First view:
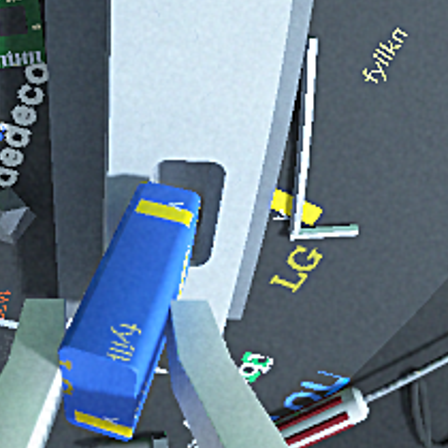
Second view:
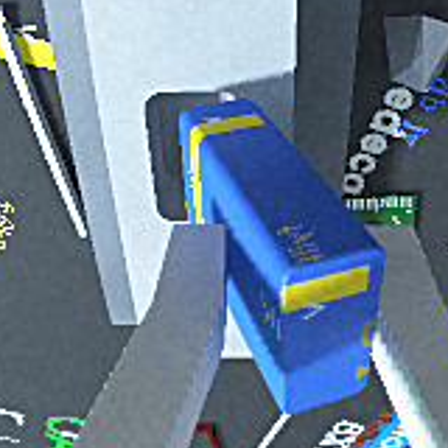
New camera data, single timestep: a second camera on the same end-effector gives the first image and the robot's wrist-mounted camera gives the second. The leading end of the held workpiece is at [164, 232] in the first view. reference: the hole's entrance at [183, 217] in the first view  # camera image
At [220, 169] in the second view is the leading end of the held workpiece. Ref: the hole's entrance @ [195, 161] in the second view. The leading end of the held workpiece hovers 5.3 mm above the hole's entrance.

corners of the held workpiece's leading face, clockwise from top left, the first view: [140, 179], [200, 193], [185, 278], [134, 264]
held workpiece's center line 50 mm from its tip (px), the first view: [104, 381]
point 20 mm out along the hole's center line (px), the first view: [194, 262]
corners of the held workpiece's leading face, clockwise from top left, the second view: [179, 110], [252, 97], [255, 221], [190, 236]
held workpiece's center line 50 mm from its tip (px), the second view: [318, 319]
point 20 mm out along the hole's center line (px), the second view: [189, 220]
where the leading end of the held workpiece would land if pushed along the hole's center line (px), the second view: [221, 155]
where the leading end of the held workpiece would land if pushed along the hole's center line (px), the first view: [162, 221]

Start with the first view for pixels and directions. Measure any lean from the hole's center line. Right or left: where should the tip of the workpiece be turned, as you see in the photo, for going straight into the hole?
left

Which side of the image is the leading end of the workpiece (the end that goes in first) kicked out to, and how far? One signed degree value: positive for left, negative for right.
-21°

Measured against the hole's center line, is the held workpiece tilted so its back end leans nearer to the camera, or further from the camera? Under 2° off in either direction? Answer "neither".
neither
